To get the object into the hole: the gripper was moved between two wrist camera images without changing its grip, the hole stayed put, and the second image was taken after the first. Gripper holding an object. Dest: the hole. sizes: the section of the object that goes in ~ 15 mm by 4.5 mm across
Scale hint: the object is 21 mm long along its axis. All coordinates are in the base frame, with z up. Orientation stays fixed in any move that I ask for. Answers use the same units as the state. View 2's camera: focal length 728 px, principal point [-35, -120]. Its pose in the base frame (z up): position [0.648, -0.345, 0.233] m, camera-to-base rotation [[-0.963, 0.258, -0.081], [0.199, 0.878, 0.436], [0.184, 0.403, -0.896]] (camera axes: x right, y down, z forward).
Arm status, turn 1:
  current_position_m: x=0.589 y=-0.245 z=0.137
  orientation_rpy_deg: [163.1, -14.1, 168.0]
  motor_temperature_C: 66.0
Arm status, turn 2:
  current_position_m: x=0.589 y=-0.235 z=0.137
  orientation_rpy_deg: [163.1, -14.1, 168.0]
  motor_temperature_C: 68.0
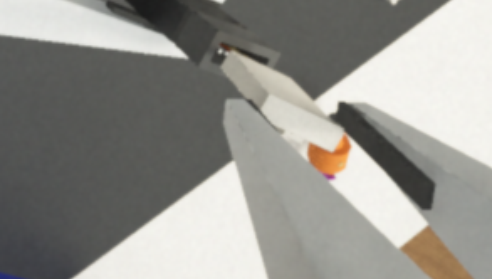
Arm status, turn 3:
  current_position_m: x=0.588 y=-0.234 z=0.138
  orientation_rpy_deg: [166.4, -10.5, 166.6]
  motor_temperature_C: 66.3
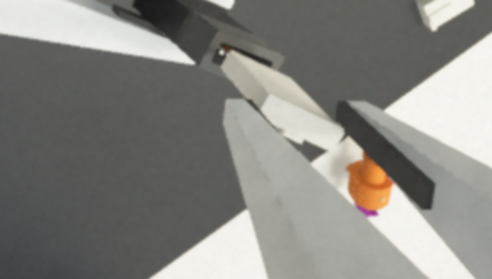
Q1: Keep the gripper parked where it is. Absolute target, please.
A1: x=0.588 y=-0.234 z=0.138
